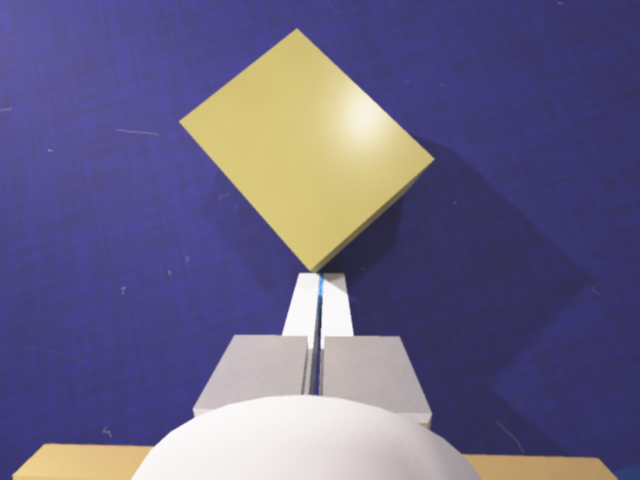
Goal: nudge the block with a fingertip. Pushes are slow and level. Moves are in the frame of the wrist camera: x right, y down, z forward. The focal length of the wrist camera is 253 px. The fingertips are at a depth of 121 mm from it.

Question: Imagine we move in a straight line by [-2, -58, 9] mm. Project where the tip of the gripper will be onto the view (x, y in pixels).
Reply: [317, 176]

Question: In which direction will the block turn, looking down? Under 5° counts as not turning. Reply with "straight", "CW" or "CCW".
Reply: straight
